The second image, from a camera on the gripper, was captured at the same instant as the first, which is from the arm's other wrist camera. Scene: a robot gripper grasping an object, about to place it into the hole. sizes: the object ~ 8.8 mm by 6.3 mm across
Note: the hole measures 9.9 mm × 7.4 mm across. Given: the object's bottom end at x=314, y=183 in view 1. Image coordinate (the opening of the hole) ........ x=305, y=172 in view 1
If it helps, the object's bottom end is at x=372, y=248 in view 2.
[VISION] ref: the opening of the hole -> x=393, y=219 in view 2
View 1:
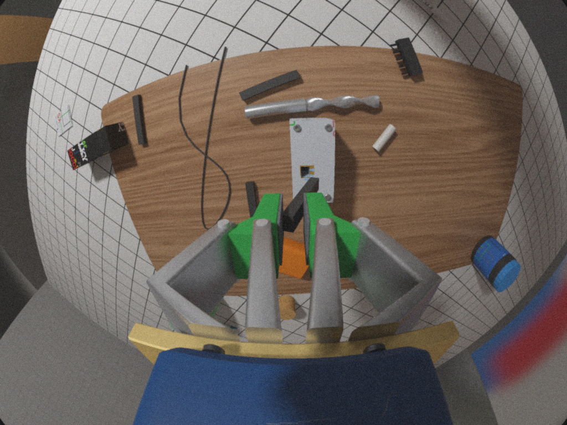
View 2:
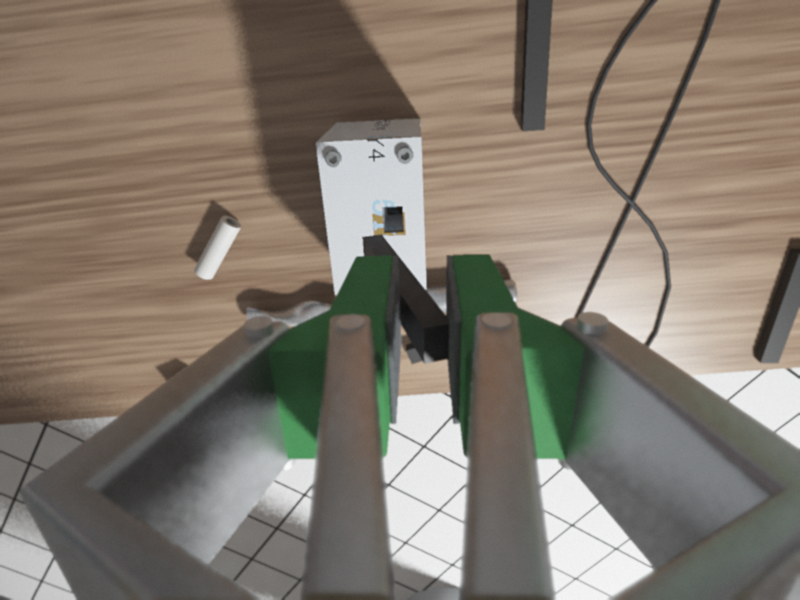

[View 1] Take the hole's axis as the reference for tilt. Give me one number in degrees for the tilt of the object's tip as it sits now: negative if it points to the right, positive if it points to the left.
-17.7°

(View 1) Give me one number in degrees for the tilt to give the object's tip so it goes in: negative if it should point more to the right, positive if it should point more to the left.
+17.7°

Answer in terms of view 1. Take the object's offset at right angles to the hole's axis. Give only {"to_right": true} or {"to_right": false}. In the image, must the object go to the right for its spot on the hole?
{"to_right": false}

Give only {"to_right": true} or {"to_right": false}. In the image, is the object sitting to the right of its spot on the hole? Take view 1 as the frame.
{"to_right": true}
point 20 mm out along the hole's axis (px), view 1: x=306, y=180
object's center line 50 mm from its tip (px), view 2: x=424, y=323
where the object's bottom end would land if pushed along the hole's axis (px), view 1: x=311, y=172
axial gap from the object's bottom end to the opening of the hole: 28.0 mm
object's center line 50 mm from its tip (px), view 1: x=293, y=215
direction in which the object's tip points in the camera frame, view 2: [-0.28, -0.43, 0.86]
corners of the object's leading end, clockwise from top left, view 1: x=310, y=177, x=319, y=177, x=318, y=189, x=310, y=188
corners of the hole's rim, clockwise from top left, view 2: x=382, y=206, x=402, y=205, x=404, y=232, x=384, y=233
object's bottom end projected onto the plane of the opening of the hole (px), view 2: x=379, y=220

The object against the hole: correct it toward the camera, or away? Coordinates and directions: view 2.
toward the camera

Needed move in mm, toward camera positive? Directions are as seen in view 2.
1.3 mm

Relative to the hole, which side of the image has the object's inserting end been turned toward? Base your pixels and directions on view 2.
Left

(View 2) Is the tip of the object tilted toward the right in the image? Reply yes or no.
no

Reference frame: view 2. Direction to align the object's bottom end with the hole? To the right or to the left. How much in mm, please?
right, 4.9 mm
